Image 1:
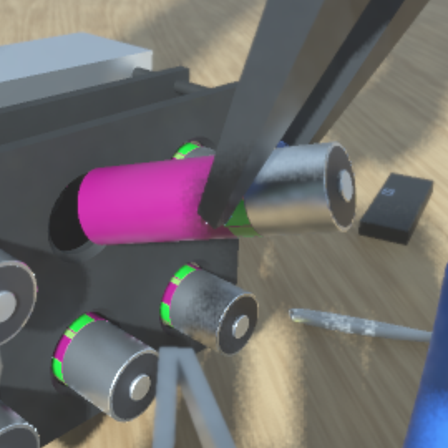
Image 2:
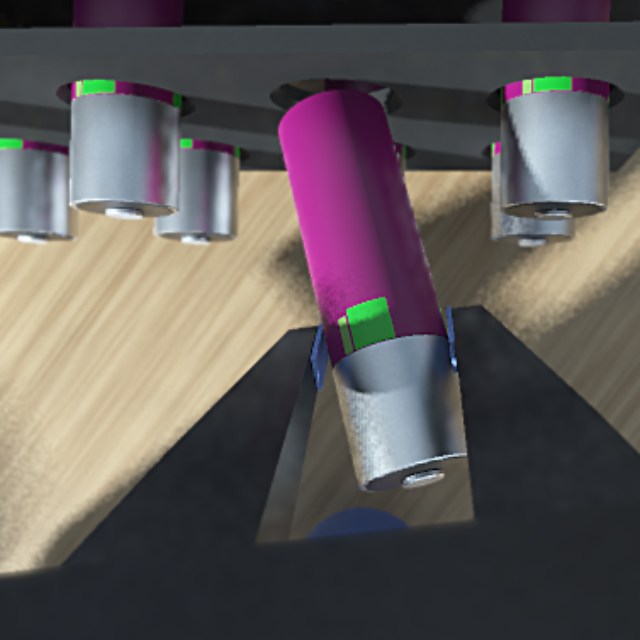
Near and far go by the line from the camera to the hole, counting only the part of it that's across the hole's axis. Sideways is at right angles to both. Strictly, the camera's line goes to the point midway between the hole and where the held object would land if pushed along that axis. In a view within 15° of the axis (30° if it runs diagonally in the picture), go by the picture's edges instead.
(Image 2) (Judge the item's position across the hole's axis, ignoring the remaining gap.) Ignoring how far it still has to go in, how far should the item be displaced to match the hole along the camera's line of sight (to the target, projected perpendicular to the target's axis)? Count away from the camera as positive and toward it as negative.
+5 mm
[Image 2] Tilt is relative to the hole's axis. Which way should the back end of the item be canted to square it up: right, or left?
It should be canted left.
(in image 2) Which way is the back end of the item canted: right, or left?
It's canted right.
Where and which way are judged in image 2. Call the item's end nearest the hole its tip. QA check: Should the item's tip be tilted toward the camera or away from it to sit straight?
The tip should be tilted 20° toward the camera.
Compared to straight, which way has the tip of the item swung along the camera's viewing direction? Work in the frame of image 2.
Away from the camera
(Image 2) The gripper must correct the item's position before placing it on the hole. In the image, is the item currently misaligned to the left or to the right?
To the left
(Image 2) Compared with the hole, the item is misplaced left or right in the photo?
Left
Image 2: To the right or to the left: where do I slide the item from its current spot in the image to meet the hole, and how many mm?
To the right, 1 mm
